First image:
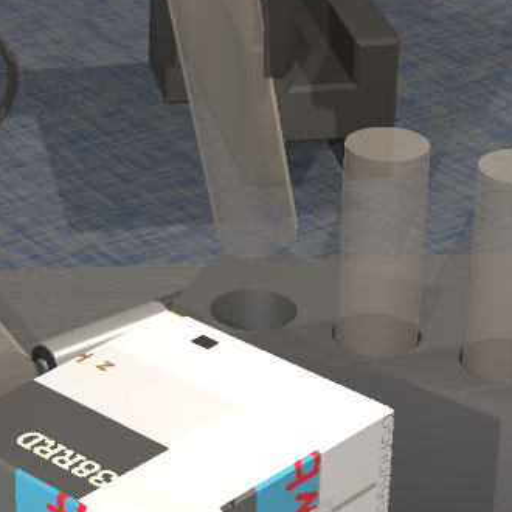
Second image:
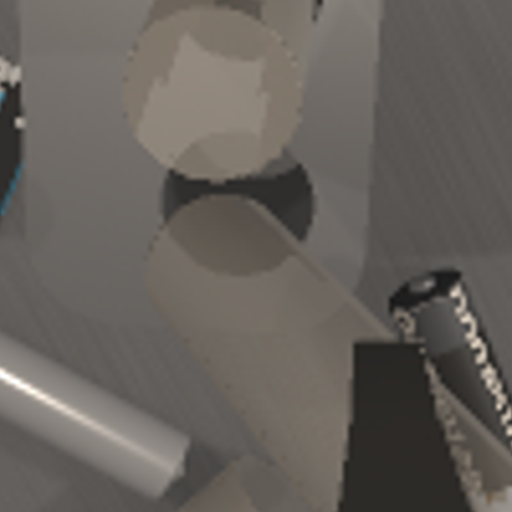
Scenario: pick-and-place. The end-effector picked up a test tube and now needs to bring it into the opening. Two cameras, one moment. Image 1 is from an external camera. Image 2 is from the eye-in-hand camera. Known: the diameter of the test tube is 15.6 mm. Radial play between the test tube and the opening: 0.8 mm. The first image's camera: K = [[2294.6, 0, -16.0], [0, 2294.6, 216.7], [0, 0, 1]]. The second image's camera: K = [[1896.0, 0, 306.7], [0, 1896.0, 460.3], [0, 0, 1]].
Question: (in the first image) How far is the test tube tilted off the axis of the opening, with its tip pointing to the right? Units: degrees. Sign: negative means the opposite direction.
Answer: +8
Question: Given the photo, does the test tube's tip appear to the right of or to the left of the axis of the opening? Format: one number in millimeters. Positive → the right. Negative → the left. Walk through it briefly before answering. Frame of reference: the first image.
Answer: Tip at (257, 230), opening at (253, 309)
Gap along the axis ≈ 16.8 mm
Pushed straight in, it lands at (255, 306)
Its miss has a component of 1.9 px to the right
Scale that way ≈ 5.1 px/mm
Offset = 1.9 / 5.1 = 0.4 mm
So: +0.4
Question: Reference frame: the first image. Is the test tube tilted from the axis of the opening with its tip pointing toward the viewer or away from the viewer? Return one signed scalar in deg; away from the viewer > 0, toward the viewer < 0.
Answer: +23
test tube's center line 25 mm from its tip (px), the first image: (240, 143)
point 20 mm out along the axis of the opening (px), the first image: (256, 218)
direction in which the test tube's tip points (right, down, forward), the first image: [0.21, 0.65, 0.73]
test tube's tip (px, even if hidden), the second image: (213, 261)
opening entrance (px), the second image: (237, 204)
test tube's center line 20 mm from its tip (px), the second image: (282, 340)
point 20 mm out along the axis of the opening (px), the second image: (224, 273)
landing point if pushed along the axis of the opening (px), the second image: (225, 204)
